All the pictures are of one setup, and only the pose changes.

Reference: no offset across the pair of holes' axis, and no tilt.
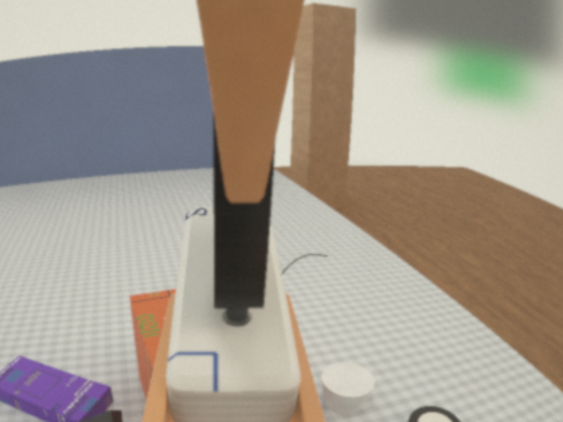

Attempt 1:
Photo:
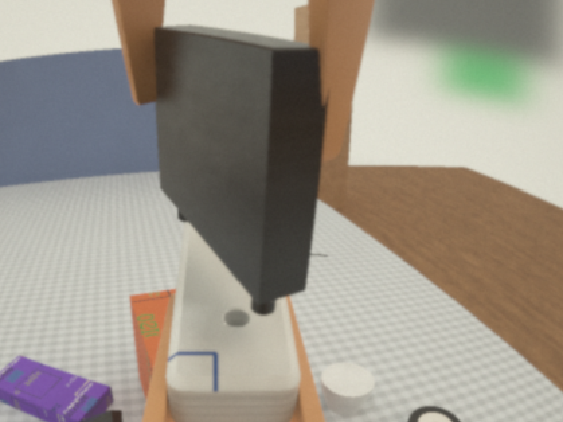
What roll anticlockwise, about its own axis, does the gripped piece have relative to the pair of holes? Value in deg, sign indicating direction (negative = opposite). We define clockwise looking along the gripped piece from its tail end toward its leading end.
+25
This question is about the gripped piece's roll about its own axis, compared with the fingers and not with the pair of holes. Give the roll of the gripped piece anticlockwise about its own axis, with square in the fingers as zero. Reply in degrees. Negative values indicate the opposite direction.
-17
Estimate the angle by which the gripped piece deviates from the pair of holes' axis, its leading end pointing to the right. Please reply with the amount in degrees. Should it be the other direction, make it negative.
0
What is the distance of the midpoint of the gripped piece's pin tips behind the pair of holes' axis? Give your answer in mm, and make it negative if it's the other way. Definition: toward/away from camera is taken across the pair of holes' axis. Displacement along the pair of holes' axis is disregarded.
-9.5
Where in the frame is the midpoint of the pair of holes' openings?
(234, 264)
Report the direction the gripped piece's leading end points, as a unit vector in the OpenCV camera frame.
[0.00, 0.82, 0.58]

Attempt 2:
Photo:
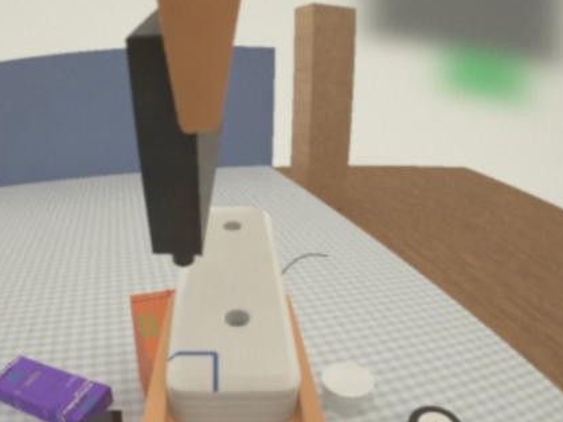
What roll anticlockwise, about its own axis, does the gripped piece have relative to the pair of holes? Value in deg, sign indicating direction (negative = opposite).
-5
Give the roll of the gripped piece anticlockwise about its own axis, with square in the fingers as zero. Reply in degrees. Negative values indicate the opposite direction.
-11
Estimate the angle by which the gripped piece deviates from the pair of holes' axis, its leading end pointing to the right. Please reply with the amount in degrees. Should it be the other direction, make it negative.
+1
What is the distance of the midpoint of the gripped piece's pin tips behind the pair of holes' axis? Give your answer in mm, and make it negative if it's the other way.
+6.1
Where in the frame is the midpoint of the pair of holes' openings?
(234, 264)
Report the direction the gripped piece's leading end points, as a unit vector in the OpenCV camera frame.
[0.01, 0.71, 0.71]

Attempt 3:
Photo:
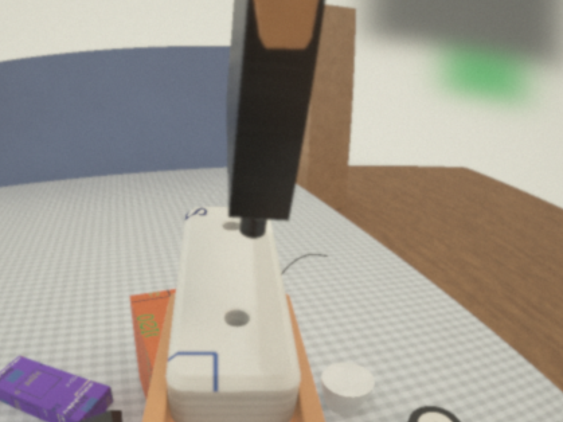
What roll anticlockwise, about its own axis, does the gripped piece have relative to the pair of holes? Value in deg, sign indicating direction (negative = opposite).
0
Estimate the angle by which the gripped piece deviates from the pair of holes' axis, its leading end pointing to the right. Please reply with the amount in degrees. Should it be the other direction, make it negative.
-4
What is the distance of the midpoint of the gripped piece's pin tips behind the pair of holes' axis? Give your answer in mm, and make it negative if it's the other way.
-4.0
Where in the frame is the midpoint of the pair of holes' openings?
(234, 264)
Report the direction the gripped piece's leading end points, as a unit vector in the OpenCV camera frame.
[-0.06, 0.74, 0.67]

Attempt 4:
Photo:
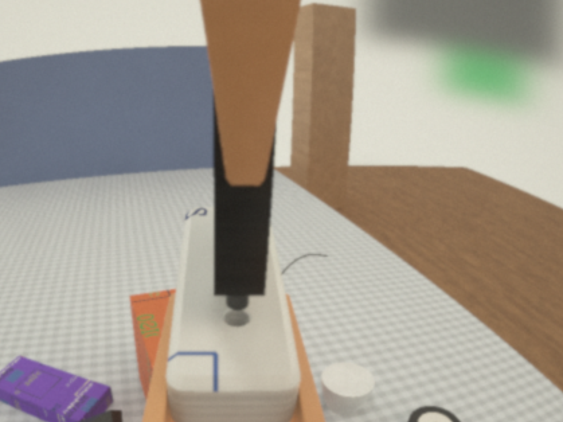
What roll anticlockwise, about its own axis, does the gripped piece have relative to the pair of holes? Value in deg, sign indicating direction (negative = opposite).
0
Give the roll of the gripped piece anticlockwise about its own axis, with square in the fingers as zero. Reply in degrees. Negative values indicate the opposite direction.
0
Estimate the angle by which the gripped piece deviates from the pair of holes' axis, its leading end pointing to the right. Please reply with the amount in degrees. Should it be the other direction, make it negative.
0
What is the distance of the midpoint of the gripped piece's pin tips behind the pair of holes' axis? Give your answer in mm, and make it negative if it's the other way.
+0.1
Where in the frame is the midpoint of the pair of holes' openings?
(234, 264)
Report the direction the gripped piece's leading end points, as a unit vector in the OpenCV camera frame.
[0.00, 0.81, 0.58]
